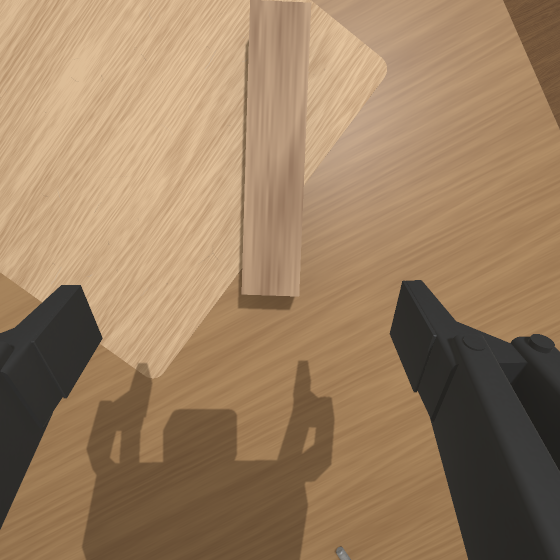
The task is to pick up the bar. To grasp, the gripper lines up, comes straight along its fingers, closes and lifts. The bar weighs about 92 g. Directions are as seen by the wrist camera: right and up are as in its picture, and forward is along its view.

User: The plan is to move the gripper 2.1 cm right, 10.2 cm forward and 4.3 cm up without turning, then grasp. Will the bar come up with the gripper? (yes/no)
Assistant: yes

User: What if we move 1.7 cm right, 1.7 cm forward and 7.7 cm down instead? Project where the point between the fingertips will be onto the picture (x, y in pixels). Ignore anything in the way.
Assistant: (296, 516)

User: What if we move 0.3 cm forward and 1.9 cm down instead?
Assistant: (245, 369)
